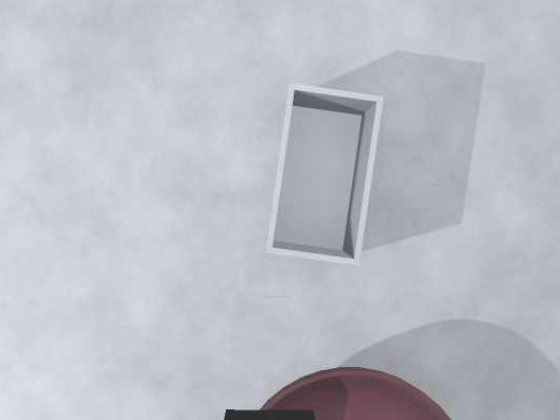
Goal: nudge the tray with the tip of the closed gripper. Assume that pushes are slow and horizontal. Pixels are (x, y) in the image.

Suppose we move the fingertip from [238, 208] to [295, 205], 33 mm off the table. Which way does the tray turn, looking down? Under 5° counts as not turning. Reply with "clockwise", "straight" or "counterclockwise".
counterclockwise
